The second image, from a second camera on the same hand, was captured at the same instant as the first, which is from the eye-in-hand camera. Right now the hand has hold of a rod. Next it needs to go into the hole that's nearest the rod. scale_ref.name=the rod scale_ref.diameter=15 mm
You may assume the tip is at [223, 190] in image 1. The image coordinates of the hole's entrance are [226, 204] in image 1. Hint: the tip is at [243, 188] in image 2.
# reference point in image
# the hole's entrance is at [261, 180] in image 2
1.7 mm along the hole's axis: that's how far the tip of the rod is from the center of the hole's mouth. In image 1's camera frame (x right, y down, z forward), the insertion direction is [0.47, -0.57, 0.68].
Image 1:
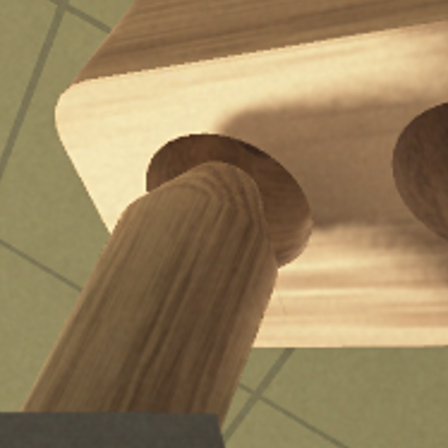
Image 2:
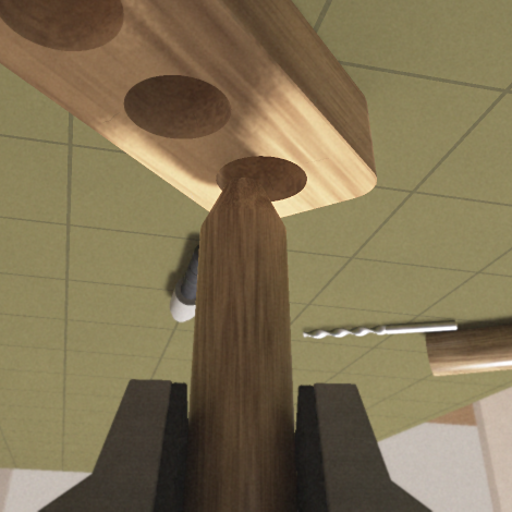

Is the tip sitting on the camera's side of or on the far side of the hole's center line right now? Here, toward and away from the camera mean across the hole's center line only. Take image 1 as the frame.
camera's side
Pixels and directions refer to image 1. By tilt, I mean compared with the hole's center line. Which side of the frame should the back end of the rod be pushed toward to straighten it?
Left
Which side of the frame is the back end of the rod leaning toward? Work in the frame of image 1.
Right
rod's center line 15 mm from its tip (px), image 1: [174, 301]
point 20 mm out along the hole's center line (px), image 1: [144, 347]
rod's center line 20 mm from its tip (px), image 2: [242, 292]
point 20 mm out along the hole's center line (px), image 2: [261, 286]
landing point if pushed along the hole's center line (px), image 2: [243, 180]
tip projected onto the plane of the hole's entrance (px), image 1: [229, 179]
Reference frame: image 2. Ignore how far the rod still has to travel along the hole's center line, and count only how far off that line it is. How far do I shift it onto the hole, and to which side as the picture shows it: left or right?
3.2 mm to the right
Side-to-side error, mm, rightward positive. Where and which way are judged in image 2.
-3.2 mm
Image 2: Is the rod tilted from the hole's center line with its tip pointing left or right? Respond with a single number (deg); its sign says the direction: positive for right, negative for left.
0
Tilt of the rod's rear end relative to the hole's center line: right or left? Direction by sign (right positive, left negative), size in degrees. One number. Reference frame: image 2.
0
